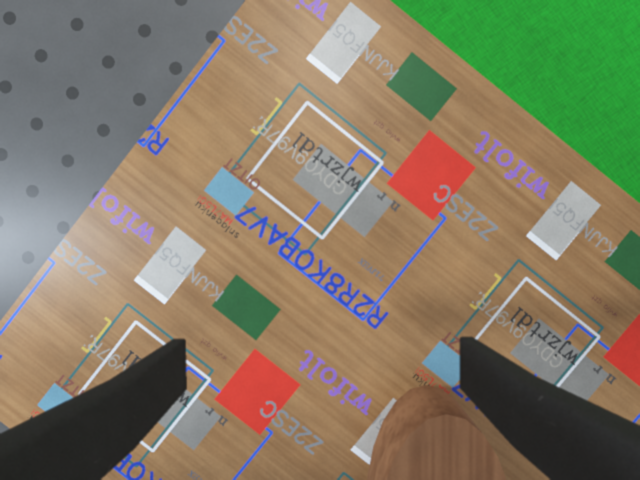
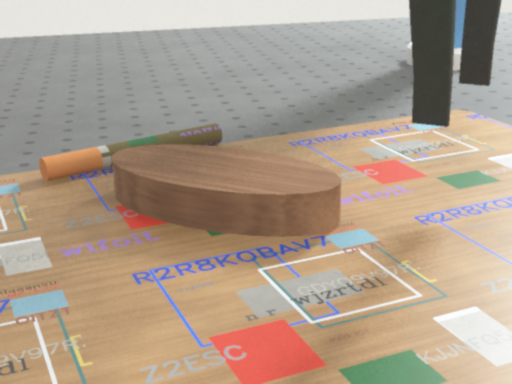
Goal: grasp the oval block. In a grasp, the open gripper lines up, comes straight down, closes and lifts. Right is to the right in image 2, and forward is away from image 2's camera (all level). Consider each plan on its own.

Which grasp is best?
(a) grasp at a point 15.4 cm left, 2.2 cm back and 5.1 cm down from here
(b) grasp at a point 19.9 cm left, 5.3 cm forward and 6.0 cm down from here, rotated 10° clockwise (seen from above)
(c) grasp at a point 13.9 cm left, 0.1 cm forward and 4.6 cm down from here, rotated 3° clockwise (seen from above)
(c)

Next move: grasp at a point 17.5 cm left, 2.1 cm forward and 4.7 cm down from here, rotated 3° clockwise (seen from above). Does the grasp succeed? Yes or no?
Yes

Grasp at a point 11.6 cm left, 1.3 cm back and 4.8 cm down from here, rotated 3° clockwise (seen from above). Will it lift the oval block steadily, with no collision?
Yes.

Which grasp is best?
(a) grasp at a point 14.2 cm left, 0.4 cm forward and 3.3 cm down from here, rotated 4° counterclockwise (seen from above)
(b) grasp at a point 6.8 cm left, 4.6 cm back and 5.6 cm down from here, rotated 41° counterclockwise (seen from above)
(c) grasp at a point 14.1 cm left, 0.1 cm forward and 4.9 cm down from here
(c)

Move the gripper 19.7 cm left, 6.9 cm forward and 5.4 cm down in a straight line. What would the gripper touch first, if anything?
The oval block

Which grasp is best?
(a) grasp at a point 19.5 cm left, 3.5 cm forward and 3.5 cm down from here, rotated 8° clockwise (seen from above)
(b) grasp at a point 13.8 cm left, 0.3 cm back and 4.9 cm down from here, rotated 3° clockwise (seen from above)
(b)
